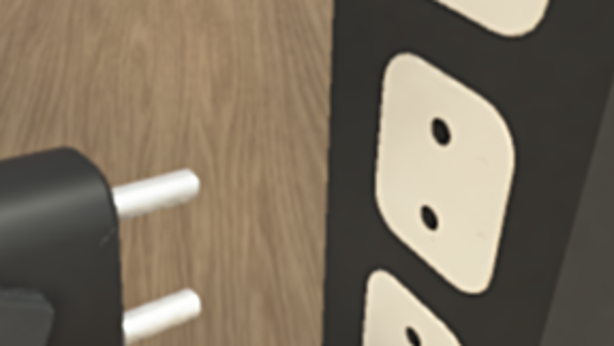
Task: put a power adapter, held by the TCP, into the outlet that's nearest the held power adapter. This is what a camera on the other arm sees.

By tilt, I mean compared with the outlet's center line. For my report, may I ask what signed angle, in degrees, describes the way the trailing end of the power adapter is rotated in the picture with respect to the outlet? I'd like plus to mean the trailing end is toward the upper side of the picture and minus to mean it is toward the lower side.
+3°

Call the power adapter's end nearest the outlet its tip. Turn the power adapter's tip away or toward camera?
toward

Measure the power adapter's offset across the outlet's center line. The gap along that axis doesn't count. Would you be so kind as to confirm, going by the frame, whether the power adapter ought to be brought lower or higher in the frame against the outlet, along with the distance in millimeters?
Lower, 5 mm

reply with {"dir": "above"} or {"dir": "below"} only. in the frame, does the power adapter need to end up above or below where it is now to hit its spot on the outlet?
{"dir": "below"}

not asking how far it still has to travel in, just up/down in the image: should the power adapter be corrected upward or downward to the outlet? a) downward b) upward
a

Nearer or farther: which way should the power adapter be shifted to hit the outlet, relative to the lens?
Farther

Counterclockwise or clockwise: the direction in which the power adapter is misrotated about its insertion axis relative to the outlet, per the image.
counterclockwise
